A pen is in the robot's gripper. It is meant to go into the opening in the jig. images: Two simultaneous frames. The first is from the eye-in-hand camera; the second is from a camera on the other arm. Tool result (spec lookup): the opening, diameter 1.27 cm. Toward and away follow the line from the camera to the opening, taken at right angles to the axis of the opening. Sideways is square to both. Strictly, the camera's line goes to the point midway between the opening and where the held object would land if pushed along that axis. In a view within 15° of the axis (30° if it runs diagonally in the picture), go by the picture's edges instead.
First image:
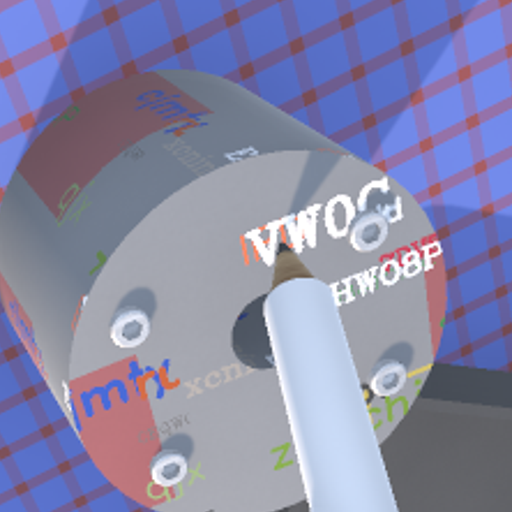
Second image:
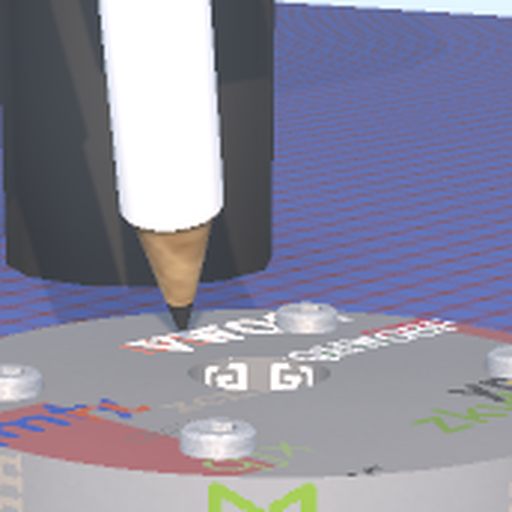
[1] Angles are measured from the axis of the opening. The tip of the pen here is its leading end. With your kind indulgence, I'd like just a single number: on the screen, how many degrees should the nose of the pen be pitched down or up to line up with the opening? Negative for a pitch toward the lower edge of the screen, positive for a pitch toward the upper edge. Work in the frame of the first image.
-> -21°

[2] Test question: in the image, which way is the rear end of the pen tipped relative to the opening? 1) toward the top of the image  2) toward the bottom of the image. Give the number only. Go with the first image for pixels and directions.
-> 2

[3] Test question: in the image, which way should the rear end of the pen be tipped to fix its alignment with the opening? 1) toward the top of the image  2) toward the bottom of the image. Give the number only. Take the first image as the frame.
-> 1

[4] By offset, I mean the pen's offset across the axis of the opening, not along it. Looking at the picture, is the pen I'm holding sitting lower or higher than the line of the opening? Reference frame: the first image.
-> higher

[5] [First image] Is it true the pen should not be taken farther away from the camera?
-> No

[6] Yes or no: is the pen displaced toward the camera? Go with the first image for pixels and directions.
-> Yes
